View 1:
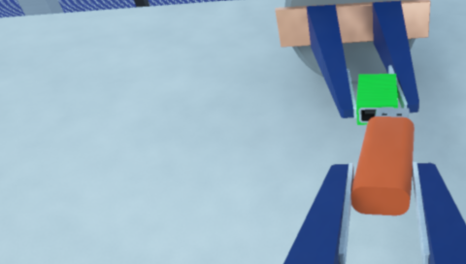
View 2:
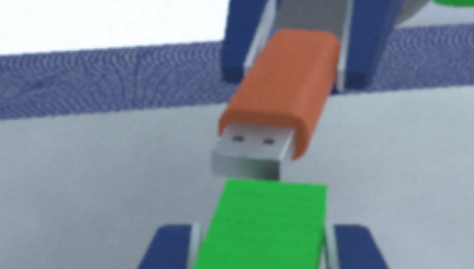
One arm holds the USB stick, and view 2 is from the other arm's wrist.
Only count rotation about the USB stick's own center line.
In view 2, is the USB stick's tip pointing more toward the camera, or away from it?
toward
